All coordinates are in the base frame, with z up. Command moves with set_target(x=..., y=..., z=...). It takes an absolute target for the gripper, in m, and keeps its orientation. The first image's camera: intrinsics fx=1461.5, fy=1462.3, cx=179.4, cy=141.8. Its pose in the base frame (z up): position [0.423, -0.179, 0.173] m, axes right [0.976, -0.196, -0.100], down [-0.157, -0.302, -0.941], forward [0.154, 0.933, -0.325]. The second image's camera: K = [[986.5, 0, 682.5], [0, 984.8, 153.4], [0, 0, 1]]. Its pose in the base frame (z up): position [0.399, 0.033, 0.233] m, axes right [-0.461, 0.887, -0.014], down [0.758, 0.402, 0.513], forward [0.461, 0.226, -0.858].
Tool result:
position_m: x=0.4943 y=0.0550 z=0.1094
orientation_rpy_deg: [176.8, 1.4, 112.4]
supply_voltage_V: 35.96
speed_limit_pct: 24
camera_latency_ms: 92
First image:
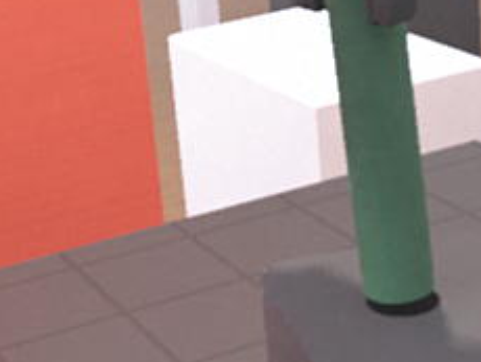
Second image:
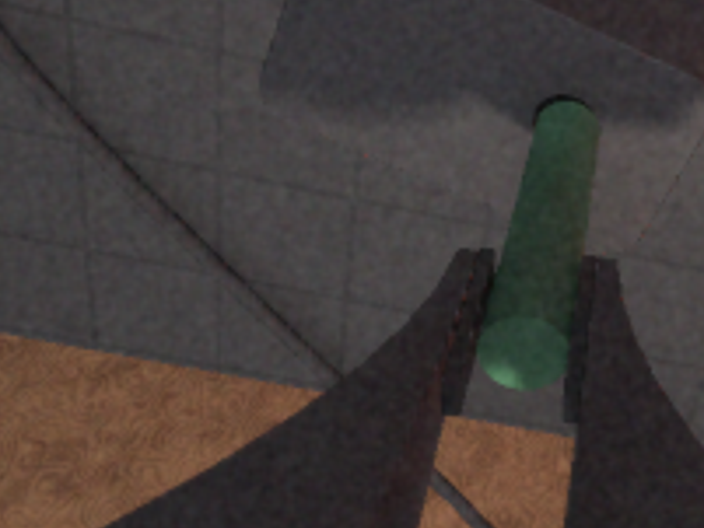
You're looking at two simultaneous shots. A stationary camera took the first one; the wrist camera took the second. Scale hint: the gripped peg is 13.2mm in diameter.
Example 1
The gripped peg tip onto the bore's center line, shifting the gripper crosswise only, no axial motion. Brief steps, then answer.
Now at x=0.4943 y=0.0550 z=0.1094
Move by x=0.0003 y=-0.0010 z=0.0000
x: 0.4943 + 0.0003 = 0.4946
y: 0.0550 - 0.0010 = 0.0540
z: 0.1094 + 0.0000 = 0.1094
=> set_target(x=0.4946, y=0.0540, z=0.1094)
